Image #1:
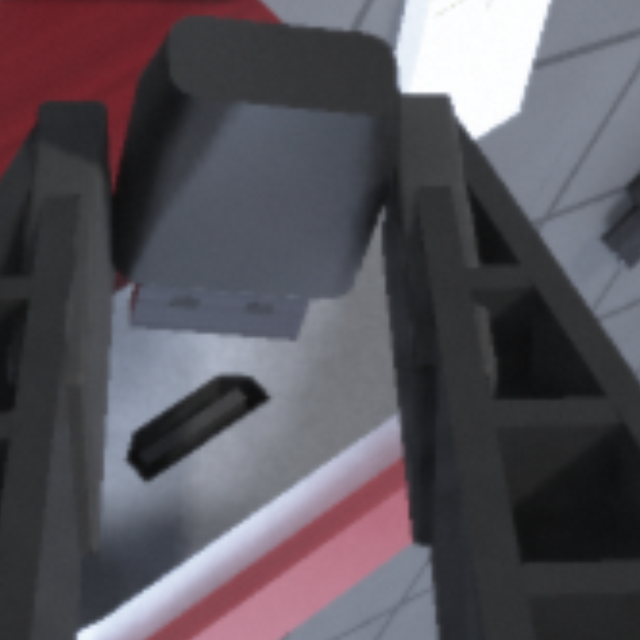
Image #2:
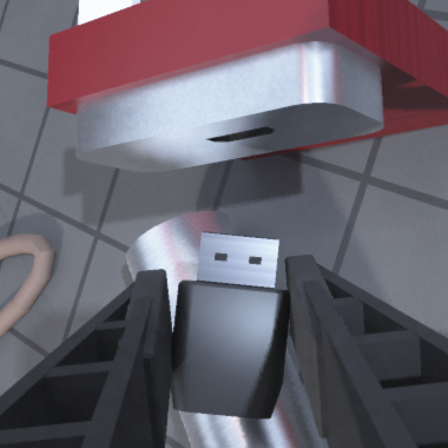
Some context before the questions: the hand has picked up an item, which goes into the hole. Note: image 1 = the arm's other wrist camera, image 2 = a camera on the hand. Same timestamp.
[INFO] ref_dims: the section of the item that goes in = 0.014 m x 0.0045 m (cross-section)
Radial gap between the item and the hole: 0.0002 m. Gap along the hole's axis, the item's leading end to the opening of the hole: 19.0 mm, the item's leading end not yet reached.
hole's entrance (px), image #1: [193, 421]
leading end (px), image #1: [212, 313]
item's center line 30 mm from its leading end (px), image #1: [281, 75]
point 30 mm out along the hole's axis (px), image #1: [210, 236]
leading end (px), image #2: [240, 235]
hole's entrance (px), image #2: [242, 135]
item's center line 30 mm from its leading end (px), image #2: [223, 404]
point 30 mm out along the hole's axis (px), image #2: [245, 296]
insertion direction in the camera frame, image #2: [-0.02, -0.98, 0.21]
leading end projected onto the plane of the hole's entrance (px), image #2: [238, 135]
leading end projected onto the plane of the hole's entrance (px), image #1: [201, 425]
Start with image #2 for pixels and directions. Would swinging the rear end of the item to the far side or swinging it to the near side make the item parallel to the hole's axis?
near side
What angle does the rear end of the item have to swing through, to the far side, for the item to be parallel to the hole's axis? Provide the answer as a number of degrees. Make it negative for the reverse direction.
-4.5
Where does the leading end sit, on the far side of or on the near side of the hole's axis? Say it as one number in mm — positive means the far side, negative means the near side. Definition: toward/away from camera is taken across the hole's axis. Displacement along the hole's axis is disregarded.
0
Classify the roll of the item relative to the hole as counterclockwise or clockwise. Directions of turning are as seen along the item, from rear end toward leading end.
clockwise
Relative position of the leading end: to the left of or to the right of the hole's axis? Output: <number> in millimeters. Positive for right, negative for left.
-1
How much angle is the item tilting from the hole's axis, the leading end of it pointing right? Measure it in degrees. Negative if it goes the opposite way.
6.9
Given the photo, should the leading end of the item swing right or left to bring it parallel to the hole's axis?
left
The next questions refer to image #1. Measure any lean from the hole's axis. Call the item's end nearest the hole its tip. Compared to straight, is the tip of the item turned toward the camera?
Yes
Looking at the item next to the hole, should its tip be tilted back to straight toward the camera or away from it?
Its tip should be tilted back away from the camera.
